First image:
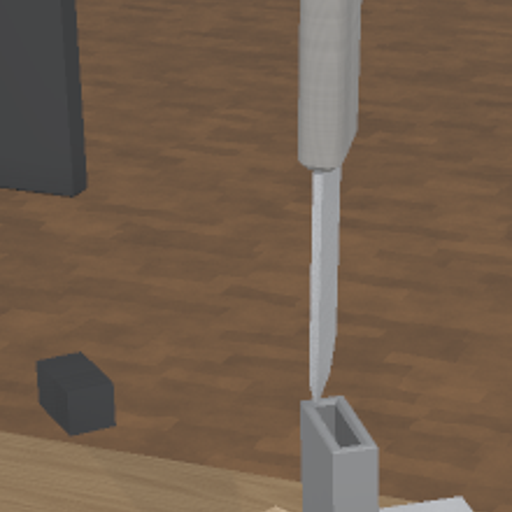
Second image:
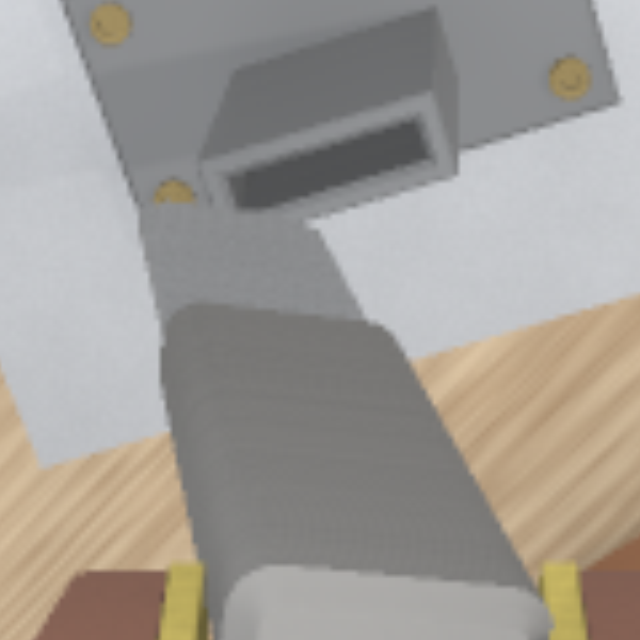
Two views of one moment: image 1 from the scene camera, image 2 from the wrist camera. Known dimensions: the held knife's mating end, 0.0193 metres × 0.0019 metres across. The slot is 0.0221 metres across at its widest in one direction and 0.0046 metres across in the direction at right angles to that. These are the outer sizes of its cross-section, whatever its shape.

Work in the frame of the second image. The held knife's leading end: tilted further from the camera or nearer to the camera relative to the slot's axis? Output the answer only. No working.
Further

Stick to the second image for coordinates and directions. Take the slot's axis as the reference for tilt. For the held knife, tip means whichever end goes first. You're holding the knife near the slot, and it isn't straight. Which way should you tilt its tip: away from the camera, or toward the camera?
toward

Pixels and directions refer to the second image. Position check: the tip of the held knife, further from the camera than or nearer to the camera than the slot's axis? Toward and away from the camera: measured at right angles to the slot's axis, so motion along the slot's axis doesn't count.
Further

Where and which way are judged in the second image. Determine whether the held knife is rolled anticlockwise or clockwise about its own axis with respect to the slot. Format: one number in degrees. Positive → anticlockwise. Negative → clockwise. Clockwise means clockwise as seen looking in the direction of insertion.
-27

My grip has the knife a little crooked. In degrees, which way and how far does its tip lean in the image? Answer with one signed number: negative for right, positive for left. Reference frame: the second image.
9°

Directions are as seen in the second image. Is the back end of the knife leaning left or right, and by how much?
Right, 9°
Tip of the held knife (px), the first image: (322, 387)
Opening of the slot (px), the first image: (338, 422)
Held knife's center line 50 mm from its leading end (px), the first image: (326, 187)
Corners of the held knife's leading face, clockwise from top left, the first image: (325, 372), (329, 372), (318, 403), (313, 402)
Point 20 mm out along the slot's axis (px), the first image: (336, 336)
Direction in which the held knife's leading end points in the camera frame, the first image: [-0.07, 0.85, 0.53]
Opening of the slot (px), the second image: (327, 170)
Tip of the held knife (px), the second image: (222, 212)
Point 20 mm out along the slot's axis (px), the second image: (317, 219)
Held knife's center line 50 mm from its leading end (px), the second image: (268, 332)
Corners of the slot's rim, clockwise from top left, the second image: (225, 179), (416, 121), (428, 160), (239, 218)
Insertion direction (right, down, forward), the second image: [0.03, -0.41, 0.91]
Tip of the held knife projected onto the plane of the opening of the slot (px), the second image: (225, 204)
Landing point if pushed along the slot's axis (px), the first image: (322, 400)
